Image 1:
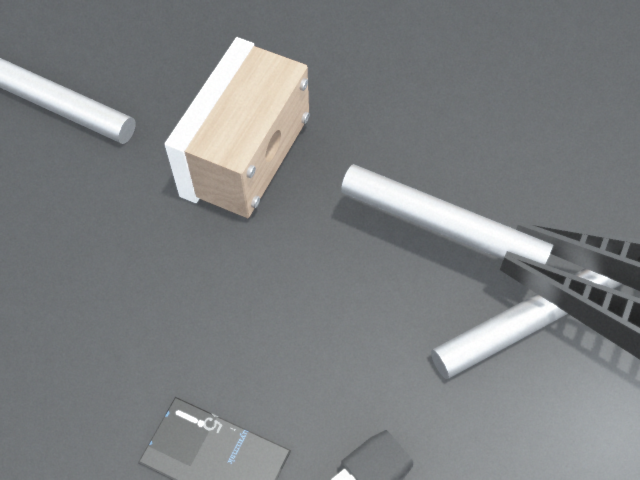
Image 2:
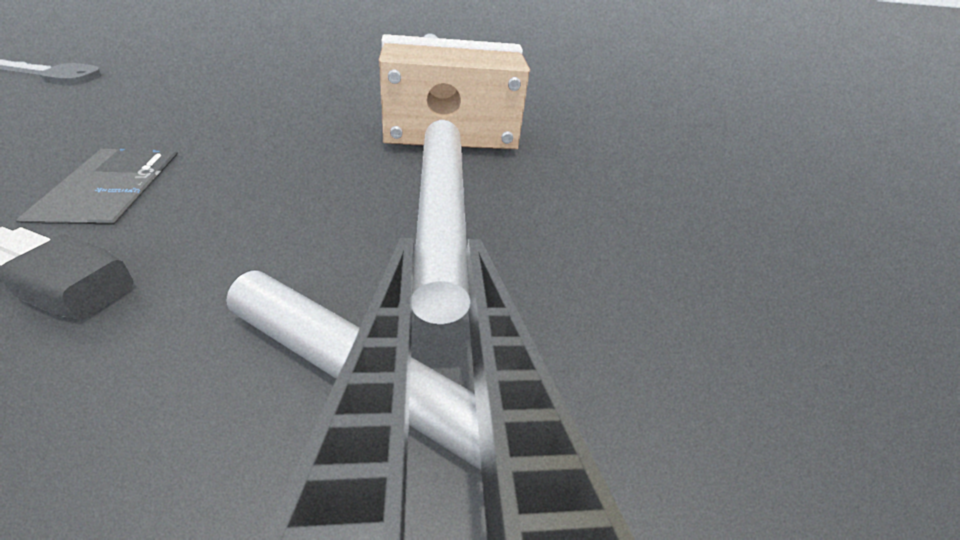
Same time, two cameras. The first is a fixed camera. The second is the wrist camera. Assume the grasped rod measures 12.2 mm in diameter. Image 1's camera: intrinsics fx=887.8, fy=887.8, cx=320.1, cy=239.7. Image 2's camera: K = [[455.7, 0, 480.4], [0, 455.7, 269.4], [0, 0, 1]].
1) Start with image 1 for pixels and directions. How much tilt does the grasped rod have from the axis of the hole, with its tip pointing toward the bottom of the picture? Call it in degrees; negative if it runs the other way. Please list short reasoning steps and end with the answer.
Tip at (348, 178)
50 mm back along its center line: (466, 227)
If it were straight, that would be at (467, 224)
The difference has a component of 2.5 px toward the bottom of the picture
At about 2.63 px/mm, that's 2.5 / 2.63 = 1.0 mm
Its back end leans asin(1.0 / 50) = 1° that way, so its tip points toward the top of the picture
So: -1

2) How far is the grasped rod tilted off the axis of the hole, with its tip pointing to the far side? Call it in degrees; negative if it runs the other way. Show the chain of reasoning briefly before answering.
If it were straight, the grasped rod would be seen about 78° from end-on
It's seen about 76° from end-on
Its back end leans 78 - 76 = 2° to the near side, so its tip points to the far side
So: 2

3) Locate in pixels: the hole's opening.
(273, 146)

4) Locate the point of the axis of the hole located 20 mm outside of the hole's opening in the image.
(318, 163)

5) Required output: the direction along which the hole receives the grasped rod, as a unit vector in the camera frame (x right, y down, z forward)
[-0.90, -0.37, 0.22]

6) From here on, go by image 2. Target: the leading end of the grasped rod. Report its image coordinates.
(442, 137)

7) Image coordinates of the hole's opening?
(443, 100)

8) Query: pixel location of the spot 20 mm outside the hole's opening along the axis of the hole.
(445, 120)

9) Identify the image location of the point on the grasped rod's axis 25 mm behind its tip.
(442, 172)

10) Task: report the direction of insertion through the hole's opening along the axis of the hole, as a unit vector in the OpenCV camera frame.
[-0.09, -0.65, 0.76]

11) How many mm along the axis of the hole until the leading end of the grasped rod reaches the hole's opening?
33.7 mm

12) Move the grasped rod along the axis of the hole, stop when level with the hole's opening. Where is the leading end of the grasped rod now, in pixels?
(440, 101)

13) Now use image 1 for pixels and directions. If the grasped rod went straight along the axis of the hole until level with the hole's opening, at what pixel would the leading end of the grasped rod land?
(271, 149)
